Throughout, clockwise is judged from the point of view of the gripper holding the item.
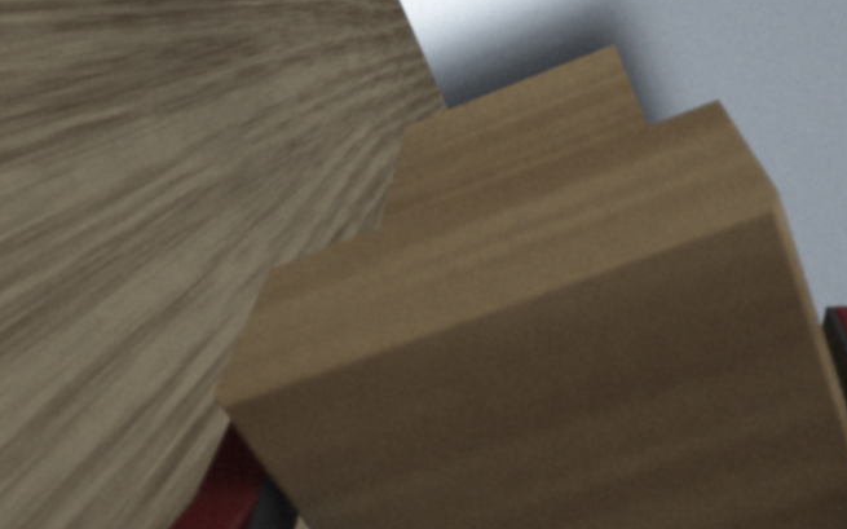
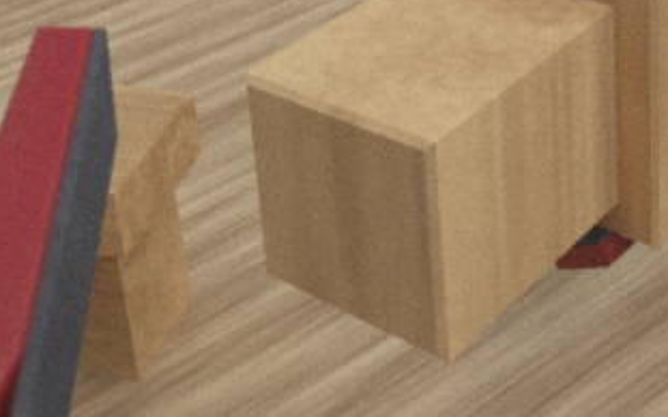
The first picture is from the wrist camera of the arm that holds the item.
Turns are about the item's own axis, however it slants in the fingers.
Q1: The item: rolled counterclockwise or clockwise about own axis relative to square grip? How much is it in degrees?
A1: 22.2° counterclockwise
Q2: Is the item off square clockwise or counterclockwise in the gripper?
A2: counterclockwise
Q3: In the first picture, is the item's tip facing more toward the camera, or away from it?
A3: away
